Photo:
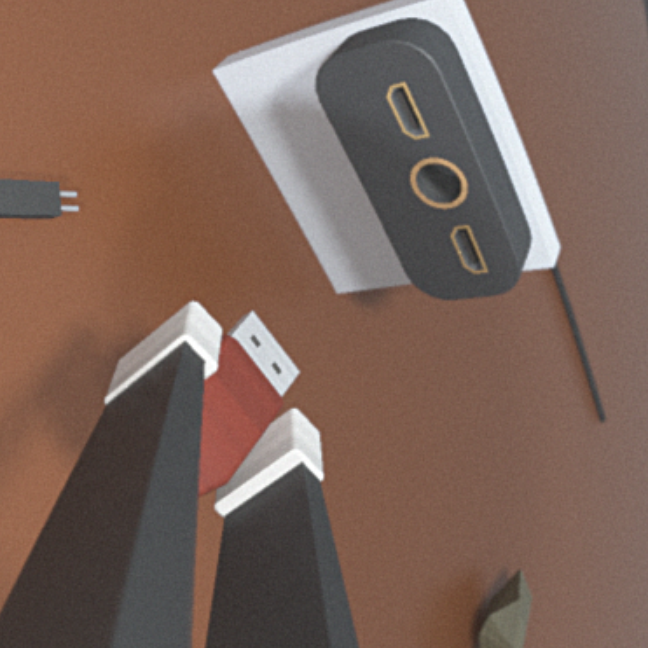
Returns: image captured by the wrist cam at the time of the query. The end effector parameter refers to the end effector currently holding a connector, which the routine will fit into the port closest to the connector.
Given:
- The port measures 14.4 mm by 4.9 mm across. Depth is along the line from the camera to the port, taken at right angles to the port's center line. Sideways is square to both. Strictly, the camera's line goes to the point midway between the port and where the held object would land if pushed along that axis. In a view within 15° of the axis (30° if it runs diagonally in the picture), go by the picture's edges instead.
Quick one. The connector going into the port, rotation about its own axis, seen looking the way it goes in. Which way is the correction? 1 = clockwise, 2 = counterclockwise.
1

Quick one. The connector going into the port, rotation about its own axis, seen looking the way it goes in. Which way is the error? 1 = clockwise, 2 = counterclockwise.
2

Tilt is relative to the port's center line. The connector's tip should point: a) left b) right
a

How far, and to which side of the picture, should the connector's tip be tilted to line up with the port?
5° to the left

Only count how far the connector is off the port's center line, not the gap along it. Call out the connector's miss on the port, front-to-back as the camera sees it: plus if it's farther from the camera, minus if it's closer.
-3.2 mm

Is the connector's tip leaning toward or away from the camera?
It's leaning away from the camera.

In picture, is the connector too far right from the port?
Yes

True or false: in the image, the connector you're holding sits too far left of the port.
False

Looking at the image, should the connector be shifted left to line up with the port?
Yes
